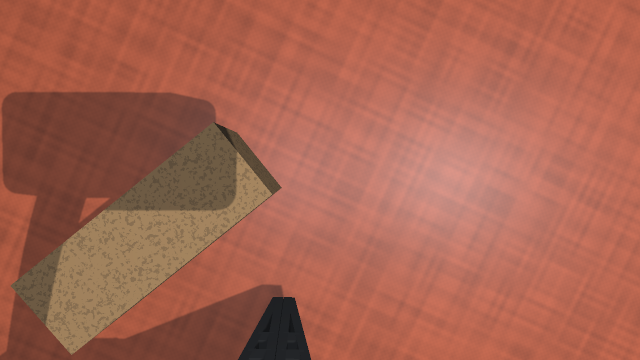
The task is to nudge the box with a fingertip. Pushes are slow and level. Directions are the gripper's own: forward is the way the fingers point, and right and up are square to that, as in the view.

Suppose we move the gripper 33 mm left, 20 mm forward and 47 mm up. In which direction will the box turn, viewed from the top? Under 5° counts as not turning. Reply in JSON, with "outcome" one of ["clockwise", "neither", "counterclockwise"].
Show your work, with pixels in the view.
The push goes from [283, 304] to [204, 175].
In the view, it goes mostly up.
The center of mass is at [164, 230]. Projected to the push's height, it's at [170, 227].
The push's line passes right of the center of mass.
Pushing up, right of the center of mass, turns it counterclockwise.
Answer: {"outcome": "counterclockwise"}

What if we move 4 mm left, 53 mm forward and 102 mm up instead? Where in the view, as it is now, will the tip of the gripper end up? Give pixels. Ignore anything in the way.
[283, 25]
